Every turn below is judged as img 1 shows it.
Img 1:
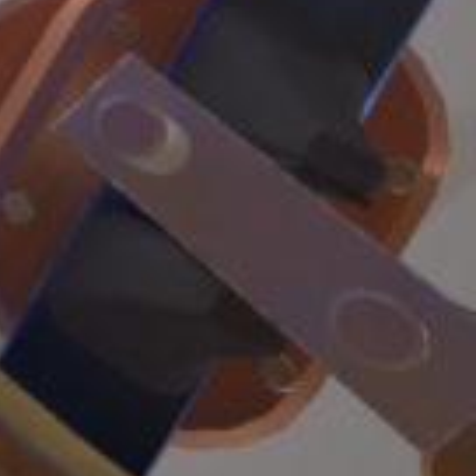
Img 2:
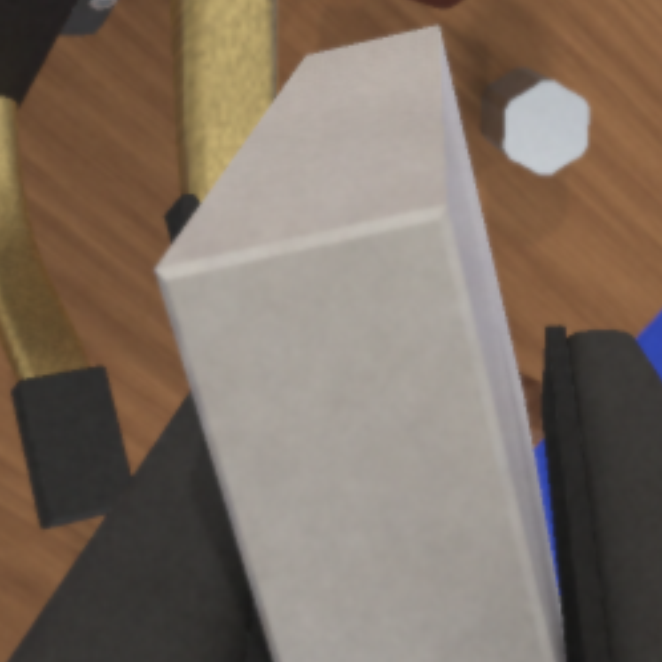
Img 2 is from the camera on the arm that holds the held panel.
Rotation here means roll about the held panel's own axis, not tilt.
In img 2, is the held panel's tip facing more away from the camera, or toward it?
Away
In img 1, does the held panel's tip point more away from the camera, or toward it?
Toward
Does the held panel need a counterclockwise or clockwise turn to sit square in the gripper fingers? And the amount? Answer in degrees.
Counterclockwise, 13°
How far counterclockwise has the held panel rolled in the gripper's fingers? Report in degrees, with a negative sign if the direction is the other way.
-13
